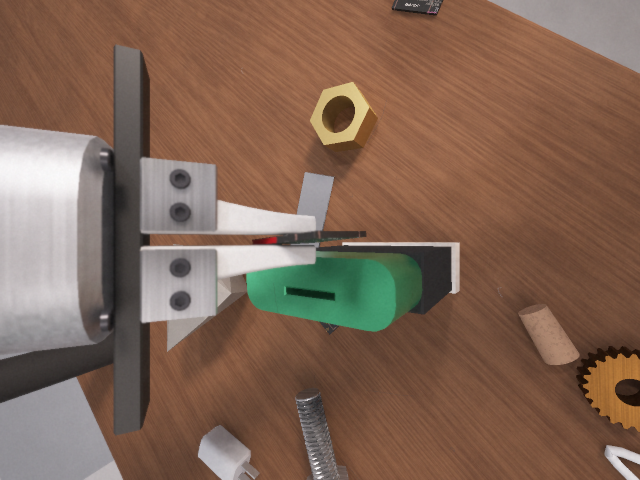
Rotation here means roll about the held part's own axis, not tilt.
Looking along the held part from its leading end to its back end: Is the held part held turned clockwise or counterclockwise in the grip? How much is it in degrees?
6 degrees clockwise

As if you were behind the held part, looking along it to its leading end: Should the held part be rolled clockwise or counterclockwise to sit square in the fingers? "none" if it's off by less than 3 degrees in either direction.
clockwise

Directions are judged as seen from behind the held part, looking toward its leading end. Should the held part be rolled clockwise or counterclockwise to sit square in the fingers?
clockwise
